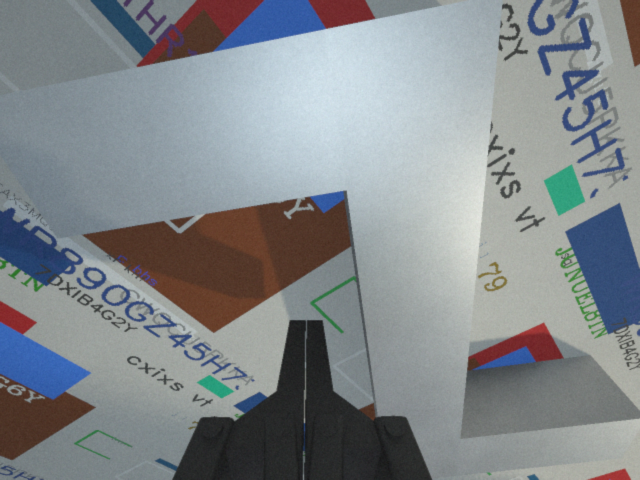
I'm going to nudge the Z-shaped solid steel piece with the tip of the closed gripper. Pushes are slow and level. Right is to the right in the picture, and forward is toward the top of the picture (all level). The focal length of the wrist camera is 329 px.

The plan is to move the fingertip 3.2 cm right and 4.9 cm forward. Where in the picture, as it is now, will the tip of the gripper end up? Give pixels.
[427, 201]

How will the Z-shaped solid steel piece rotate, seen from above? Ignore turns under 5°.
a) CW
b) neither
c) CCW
a

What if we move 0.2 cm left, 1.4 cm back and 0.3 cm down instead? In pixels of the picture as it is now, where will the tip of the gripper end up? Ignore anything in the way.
[301, 360]
